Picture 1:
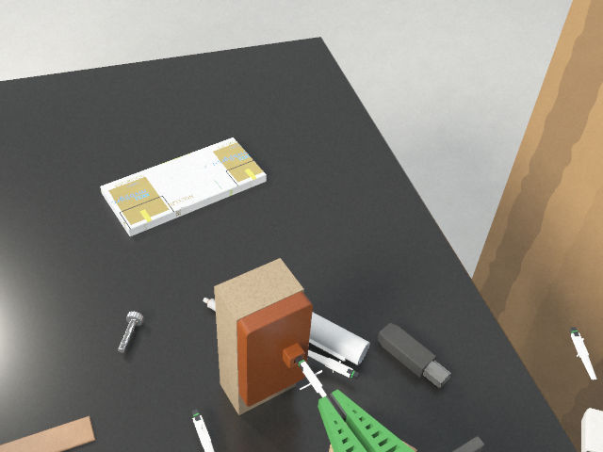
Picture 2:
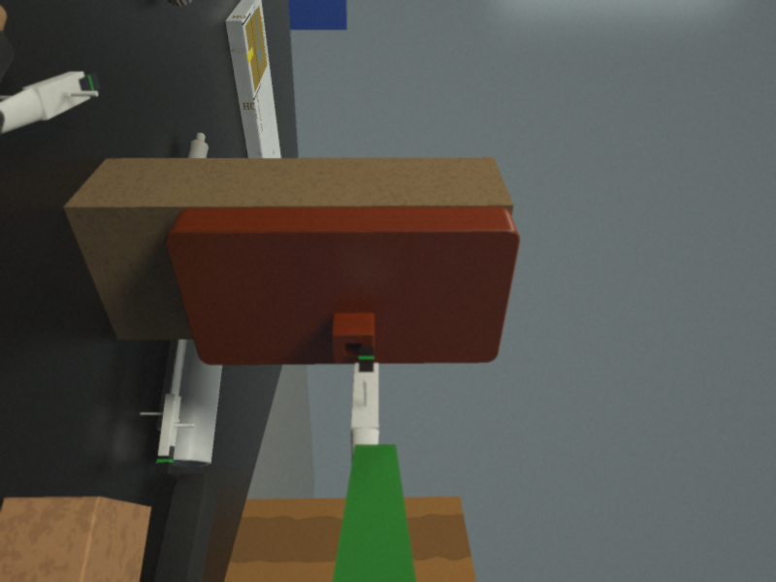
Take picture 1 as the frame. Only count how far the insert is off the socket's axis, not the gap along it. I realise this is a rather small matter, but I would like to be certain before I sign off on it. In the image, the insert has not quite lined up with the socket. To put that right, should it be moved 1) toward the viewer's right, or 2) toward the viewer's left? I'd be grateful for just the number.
2
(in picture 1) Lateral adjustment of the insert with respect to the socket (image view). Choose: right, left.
Left
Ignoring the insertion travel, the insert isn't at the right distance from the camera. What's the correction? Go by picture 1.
Move it farther from the camera.
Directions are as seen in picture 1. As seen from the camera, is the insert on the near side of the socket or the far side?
near
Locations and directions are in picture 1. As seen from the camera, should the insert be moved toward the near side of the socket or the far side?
far
